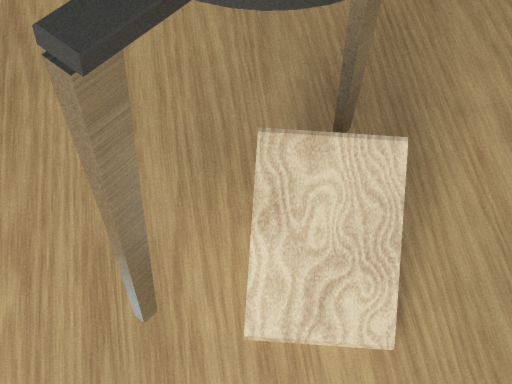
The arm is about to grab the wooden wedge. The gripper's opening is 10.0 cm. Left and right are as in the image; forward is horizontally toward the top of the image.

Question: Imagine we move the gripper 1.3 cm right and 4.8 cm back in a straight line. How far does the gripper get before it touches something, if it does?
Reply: About 1.7 cm
